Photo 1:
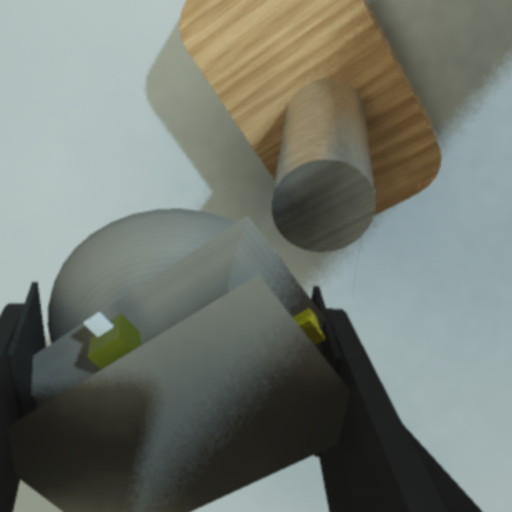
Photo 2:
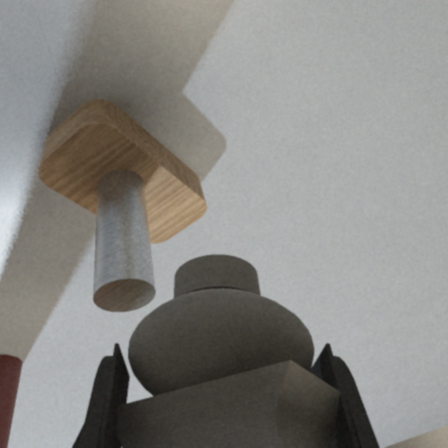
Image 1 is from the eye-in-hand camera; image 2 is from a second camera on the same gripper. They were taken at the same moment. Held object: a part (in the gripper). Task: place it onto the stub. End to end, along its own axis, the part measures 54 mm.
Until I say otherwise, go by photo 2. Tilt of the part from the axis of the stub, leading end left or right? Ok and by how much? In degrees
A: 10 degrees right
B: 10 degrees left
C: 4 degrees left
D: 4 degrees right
A
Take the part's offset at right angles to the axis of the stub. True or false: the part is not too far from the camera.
True
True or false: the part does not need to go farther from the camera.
False
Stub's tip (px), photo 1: (322, 207)
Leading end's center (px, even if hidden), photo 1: (175, 266)
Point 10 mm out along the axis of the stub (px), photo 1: (322, 229)
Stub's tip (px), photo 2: (124, 296)
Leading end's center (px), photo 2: (215, 277)
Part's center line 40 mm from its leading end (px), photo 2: (223, 424)
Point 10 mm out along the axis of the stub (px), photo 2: (125, 323)
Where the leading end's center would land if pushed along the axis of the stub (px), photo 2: (210, 259)
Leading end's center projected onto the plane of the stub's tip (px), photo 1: (180, 250)
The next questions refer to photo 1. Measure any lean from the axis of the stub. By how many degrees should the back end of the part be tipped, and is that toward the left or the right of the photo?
10°, toward the left.
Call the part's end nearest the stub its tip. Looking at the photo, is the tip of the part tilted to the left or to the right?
To the left.
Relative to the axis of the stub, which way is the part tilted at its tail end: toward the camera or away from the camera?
Toward
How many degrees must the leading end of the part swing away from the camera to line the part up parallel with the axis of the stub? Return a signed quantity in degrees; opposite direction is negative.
-2
